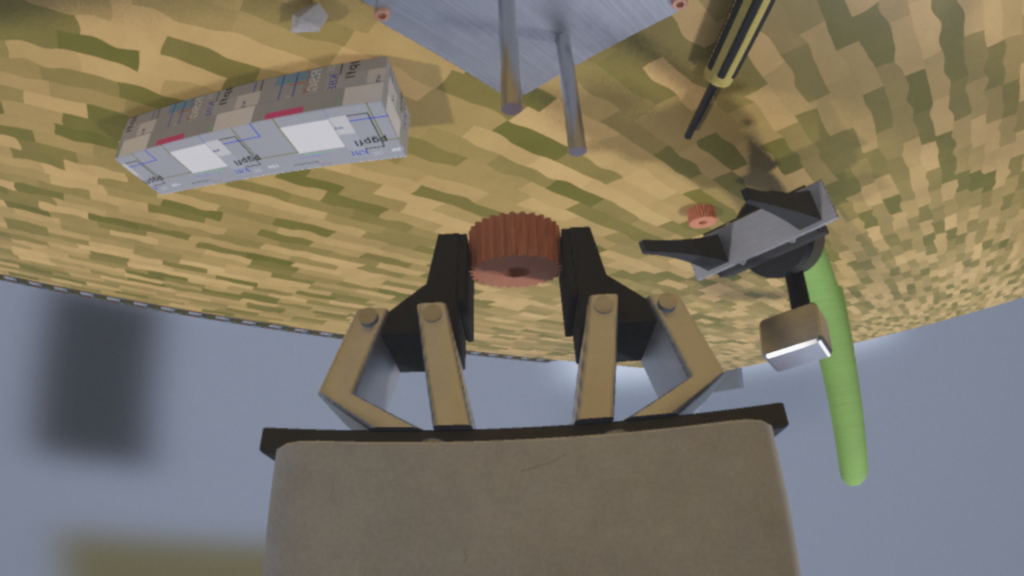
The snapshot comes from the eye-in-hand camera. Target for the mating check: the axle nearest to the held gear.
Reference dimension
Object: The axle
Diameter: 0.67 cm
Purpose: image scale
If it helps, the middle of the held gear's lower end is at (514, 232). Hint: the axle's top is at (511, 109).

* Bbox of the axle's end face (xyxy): [501, 102, 522, 115]
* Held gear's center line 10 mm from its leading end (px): (515, 266)
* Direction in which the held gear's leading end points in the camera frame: [-0.04, -0.95, 0.32]
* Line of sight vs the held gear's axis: 65°
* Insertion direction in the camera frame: [-0.04, -0.95, 0.30]
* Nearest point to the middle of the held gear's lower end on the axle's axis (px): (517, 232)
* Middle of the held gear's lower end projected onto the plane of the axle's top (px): (508, 109)
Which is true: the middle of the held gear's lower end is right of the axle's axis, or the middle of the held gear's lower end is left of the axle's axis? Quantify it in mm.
Left, 0.9 mm
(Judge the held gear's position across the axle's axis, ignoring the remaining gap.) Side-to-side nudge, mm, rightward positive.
0.9 mm
